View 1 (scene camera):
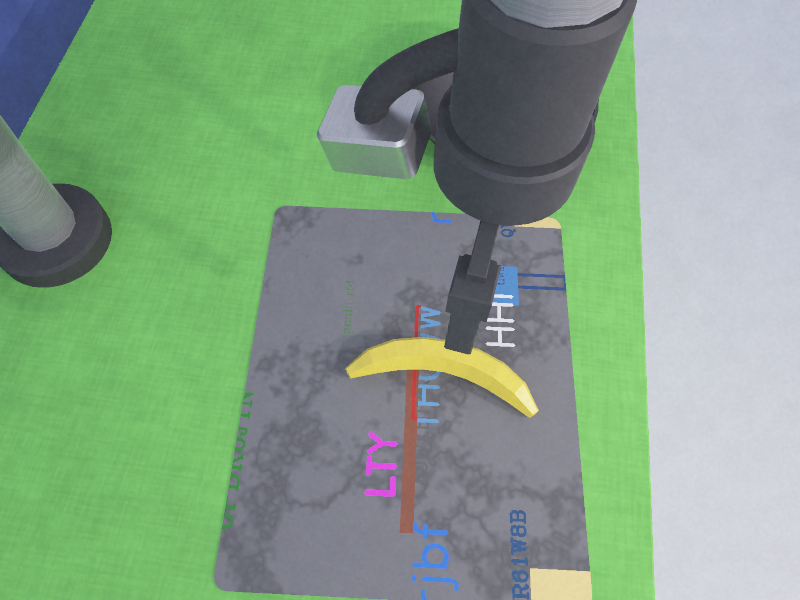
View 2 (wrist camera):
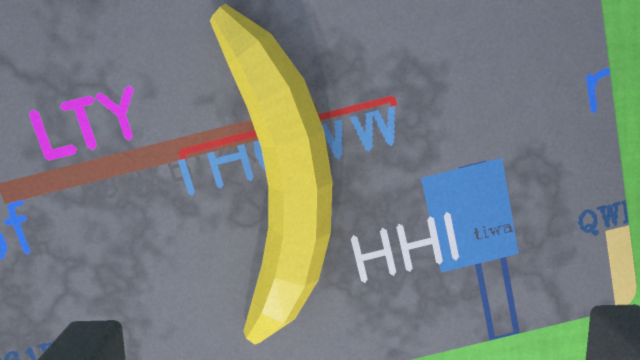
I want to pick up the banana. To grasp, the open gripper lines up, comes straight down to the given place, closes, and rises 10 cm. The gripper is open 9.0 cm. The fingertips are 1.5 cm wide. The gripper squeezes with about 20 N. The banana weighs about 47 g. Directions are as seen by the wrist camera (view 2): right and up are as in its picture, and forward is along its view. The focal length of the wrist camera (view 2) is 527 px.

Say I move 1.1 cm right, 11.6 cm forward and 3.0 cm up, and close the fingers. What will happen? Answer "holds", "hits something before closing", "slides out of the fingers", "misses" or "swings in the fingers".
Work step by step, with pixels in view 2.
Open fingertips: (255, 188) and (471, 183)
Their height above the table: 0.9 cm
Way in: clear.
The fingers overlap it by 1.4 cm from their tips.
Width at the pads: 2.5 cm
Once gripped, the pads press on it head-on.
Weight: about 47 g
Center of mass: (284, 185), 0.7 cm horizontally from the middle of where it's gripped
The pads can hold that.
Answer: holds
